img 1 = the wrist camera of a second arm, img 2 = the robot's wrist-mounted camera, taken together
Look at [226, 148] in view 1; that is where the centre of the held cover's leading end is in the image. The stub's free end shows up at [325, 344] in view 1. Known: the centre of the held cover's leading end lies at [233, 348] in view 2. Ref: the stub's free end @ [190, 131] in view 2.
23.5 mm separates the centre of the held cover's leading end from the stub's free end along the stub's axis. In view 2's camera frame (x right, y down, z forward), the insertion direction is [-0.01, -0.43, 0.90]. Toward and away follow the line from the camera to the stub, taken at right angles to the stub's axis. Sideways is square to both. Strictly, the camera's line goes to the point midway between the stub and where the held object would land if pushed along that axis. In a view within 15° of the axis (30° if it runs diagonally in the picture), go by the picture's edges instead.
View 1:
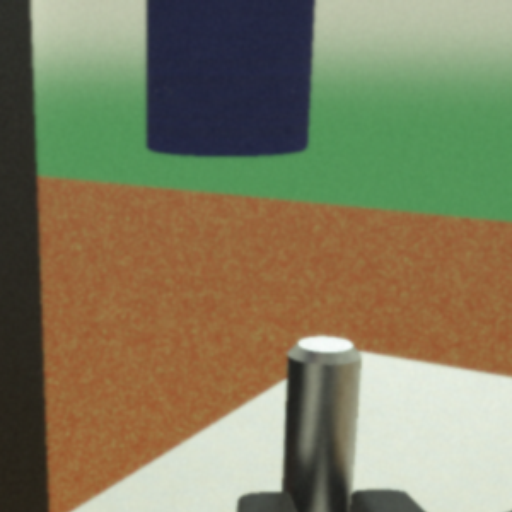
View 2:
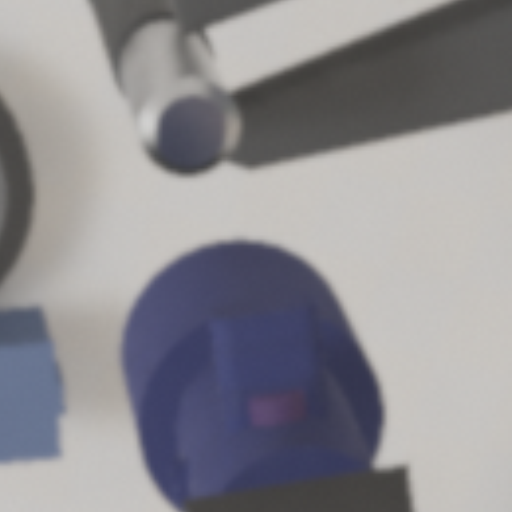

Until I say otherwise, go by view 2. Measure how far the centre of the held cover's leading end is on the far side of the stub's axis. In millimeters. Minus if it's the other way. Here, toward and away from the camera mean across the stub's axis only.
12
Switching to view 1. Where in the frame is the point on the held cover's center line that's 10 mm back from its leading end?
[228, 60]
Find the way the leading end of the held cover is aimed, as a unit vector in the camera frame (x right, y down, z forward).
[0.01, 0.94, 0.34]
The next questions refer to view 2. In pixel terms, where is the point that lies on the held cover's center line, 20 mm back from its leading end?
[263, 431]
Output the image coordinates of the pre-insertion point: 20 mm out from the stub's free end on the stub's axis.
[214, 189]
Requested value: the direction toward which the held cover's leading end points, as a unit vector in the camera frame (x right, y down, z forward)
[-0.01, -0.43, 0.90]
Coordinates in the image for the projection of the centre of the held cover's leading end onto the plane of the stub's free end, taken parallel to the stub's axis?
[204, 267]
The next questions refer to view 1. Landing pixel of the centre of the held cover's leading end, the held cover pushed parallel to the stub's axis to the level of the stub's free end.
[222, 339]
